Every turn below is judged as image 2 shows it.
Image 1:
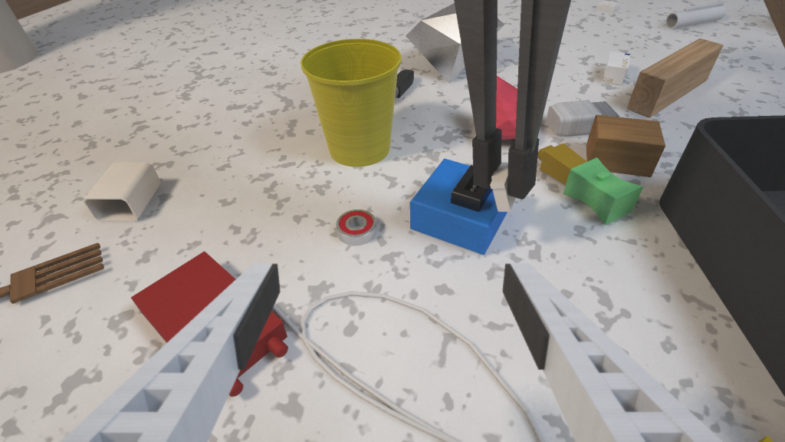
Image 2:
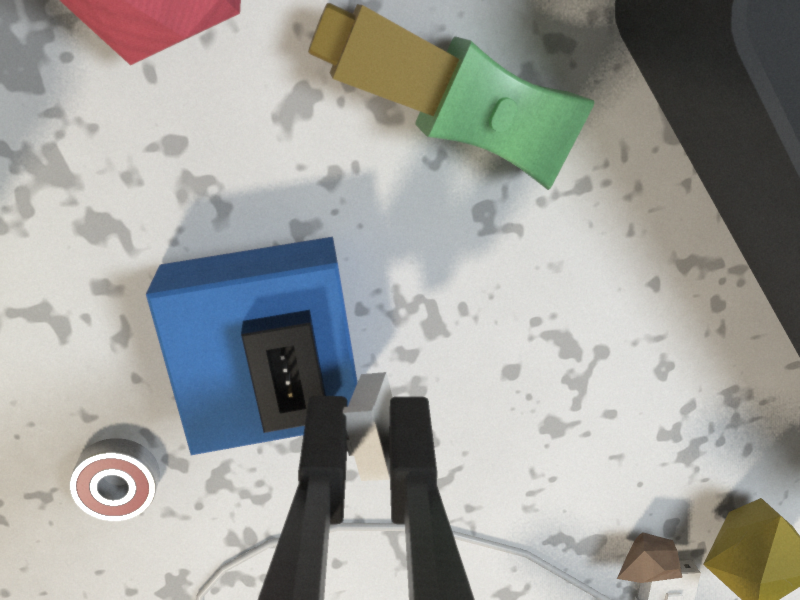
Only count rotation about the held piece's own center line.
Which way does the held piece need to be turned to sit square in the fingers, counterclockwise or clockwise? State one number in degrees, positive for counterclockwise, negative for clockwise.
-13

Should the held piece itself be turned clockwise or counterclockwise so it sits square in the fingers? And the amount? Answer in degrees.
13 degrees clockwise
